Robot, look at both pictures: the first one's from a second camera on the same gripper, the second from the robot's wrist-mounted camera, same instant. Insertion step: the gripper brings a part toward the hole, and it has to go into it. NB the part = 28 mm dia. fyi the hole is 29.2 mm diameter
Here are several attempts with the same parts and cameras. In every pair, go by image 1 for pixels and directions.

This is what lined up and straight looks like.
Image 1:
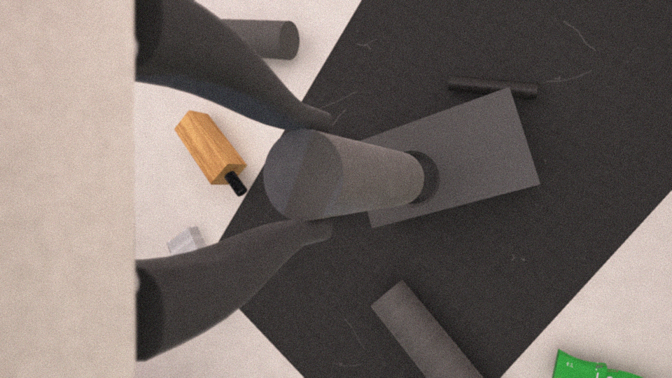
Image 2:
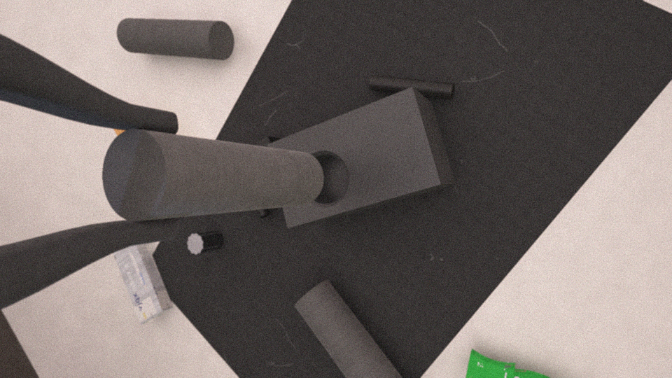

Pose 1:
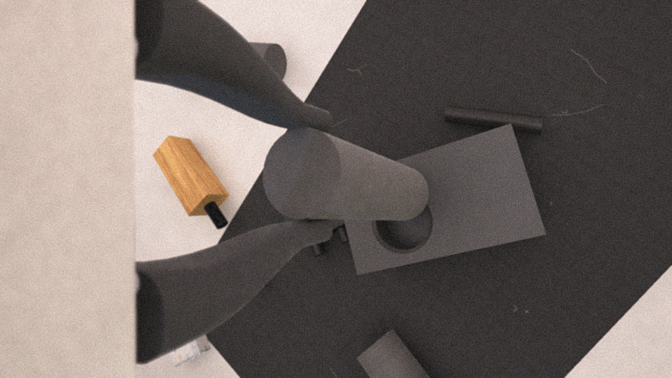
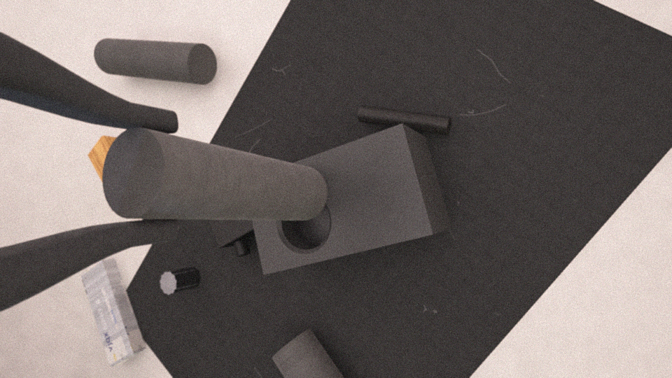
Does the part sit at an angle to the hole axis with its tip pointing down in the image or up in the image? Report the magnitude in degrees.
3.0 degrees down
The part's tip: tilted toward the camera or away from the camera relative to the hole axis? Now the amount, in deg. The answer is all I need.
1.2 degrees toward
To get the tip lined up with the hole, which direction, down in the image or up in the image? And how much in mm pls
14.7 mm down
